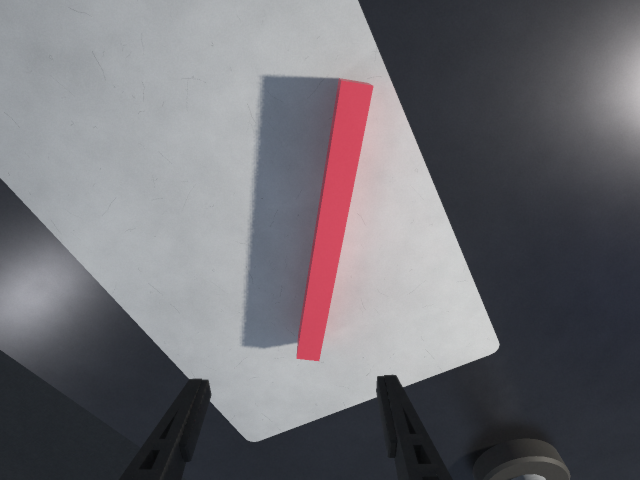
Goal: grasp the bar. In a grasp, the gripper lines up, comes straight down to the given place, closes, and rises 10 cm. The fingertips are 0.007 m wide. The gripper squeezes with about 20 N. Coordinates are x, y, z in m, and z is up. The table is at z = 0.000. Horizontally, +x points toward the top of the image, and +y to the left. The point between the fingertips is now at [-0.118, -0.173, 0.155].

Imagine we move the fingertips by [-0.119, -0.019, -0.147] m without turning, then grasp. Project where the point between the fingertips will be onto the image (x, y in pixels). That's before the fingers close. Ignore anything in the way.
[330, 349]

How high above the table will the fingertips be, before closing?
0.007 m

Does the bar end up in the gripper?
No

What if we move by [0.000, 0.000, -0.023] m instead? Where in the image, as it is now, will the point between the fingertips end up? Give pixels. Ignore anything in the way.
[296, 339]

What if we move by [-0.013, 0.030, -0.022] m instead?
[223, 367]

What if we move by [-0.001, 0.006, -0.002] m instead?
[276, 381]

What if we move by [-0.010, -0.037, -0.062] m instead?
[374, 300]

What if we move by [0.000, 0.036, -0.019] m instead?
[200, 346]

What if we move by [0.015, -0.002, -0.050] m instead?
[304, 270]

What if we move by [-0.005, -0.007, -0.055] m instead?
[314, 302]

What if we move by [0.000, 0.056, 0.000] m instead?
[127, 385]
